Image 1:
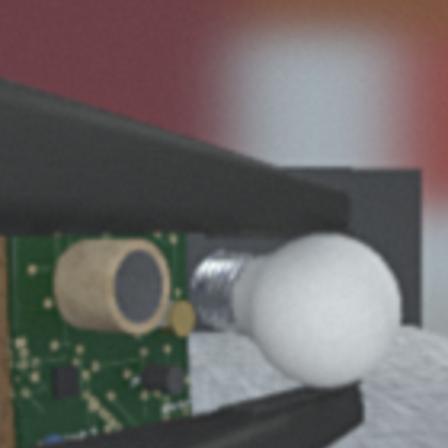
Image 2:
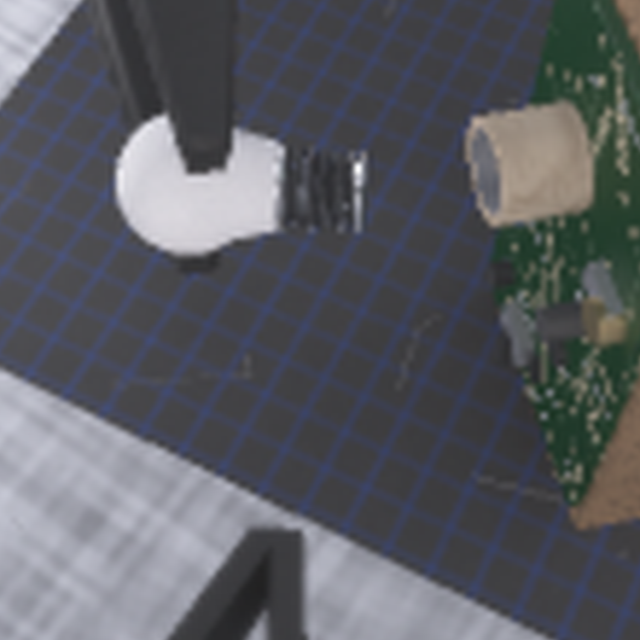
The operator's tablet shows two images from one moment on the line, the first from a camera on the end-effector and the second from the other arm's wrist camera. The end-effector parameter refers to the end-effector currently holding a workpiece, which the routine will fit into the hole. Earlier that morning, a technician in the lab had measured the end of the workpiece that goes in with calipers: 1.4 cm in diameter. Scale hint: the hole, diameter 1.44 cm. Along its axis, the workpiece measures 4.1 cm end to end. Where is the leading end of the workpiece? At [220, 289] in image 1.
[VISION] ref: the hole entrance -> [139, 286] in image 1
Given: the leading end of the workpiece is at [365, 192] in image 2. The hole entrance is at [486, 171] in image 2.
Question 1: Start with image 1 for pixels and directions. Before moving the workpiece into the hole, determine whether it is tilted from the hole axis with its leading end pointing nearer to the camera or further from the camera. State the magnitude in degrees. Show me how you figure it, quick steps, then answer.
If it were straight, the workpiece would be seen about 52° from end-on
It's seen about 34° from end-on
Its rear end leans 52 - 34 = 18° nearer to the camera, so its leading end points further from the camera
=> further, 18°
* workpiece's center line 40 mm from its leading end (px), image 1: [374, 320]
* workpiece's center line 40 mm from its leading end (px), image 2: [122, 178]
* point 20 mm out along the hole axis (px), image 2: [367, 192]
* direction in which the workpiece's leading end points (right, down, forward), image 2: [0.99, 0.06, -0.12]
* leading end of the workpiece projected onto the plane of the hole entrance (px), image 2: [486, 171]
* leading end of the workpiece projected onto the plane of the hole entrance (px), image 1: [139, 286]
